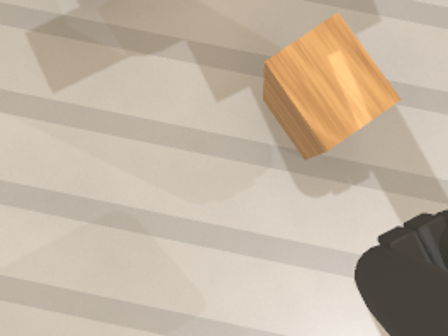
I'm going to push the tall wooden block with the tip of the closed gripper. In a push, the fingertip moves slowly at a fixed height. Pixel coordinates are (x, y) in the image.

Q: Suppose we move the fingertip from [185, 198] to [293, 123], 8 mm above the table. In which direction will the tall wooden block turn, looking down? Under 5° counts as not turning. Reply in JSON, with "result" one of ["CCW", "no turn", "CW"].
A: {"result": "no turn"}
